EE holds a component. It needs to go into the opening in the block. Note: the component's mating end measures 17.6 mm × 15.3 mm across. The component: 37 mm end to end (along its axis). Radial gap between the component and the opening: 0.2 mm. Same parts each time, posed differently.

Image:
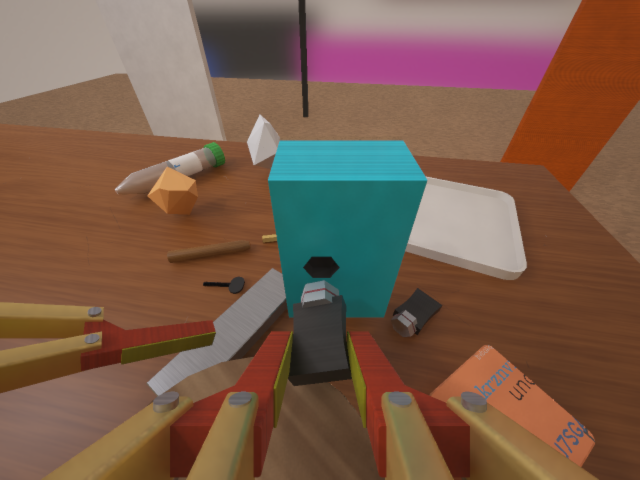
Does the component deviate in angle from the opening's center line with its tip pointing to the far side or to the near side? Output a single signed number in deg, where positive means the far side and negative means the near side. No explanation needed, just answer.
3.3

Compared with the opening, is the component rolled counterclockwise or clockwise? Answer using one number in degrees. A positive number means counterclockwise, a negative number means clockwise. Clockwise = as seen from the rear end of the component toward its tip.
16.2

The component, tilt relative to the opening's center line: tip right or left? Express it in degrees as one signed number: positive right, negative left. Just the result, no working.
-0.1

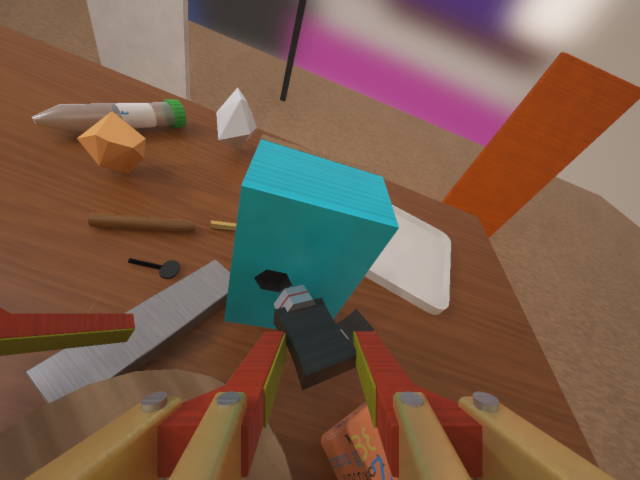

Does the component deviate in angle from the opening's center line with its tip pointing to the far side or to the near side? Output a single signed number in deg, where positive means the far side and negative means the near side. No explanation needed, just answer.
13.8

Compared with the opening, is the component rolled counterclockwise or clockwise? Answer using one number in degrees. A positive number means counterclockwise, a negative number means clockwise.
5.8

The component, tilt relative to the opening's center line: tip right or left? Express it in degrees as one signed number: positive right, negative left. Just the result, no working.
-25.6

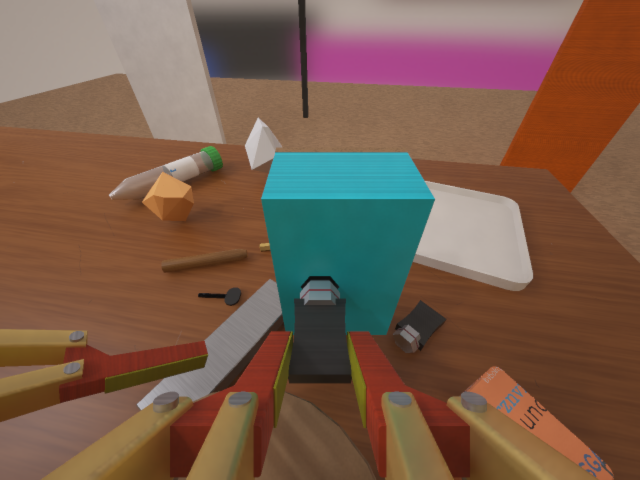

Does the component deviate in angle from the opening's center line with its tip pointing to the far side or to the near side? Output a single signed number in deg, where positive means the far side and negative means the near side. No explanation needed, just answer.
0.0

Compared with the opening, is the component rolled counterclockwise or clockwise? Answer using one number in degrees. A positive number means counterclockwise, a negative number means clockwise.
0.0

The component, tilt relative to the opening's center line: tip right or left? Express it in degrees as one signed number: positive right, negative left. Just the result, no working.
0.0

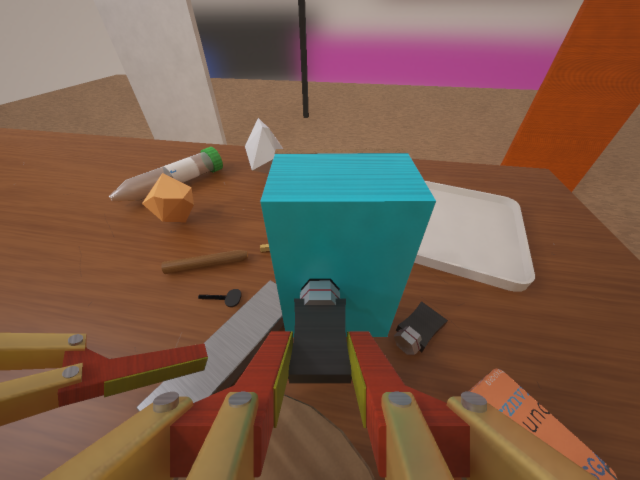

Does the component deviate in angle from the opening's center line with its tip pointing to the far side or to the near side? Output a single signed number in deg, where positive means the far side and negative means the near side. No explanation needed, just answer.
0.0

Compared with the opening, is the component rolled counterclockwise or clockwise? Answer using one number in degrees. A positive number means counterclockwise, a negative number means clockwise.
0.0

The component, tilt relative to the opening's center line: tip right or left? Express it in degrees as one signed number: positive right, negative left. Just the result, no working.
0.1

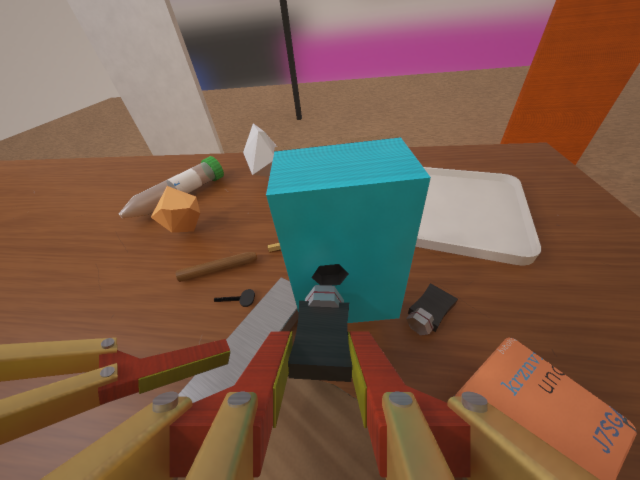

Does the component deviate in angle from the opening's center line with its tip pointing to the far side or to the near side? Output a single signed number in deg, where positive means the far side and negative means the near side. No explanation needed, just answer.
13.1

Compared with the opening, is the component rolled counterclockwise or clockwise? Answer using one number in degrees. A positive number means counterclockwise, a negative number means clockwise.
-5.3

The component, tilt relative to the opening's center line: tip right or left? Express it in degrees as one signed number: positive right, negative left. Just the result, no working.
5.4
